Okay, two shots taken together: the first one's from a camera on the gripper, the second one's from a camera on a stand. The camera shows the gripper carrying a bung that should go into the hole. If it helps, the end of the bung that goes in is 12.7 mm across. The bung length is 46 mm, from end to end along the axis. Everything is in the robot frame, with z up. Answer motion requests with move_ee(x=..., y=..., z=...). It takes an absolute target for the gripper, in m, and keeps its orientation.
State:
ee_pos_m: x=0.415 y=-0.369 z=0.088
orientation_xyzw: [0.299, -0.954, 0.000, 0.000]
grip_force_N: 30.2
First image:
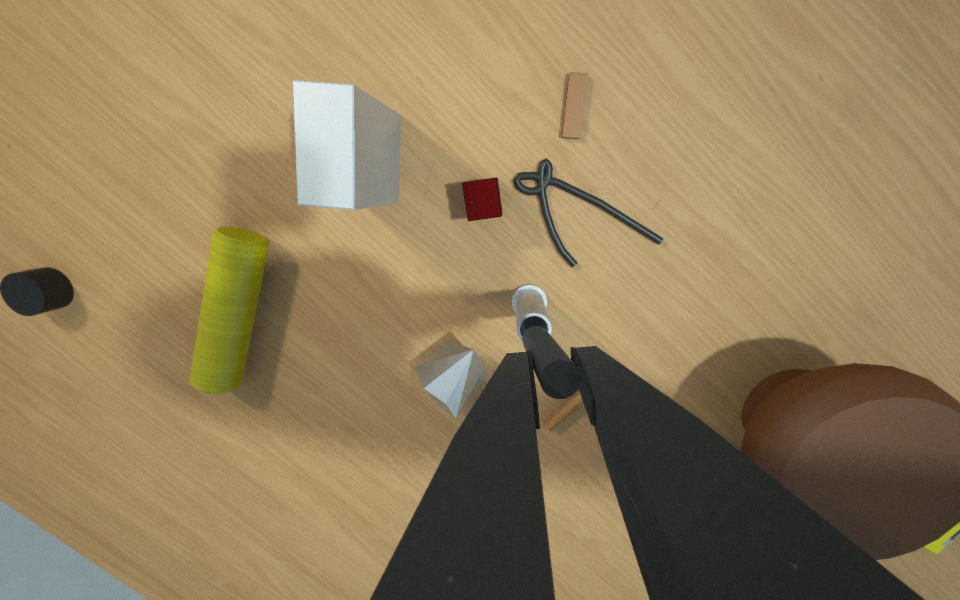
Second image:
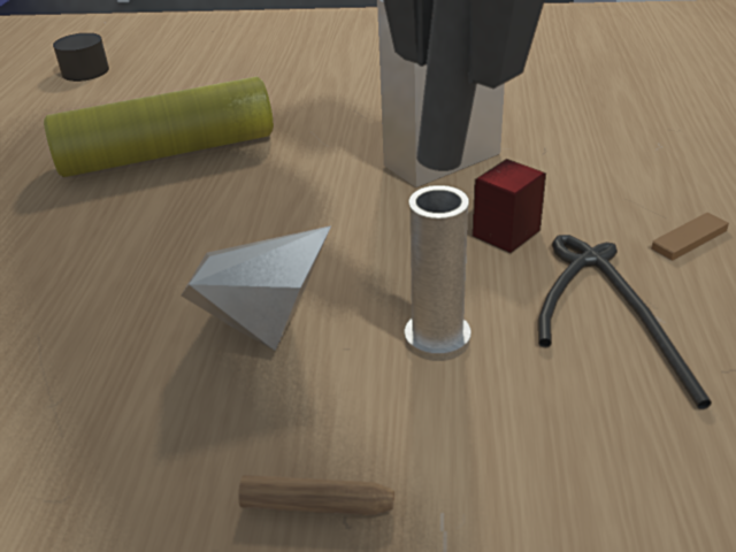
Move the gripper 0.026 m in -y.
move_ee(x=0.415, y=-0.395, z=0.088)
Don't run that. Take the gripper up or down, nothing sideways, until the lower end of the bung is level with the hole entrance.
move_ee(x=0.415, y=-0.369, z=0.075)
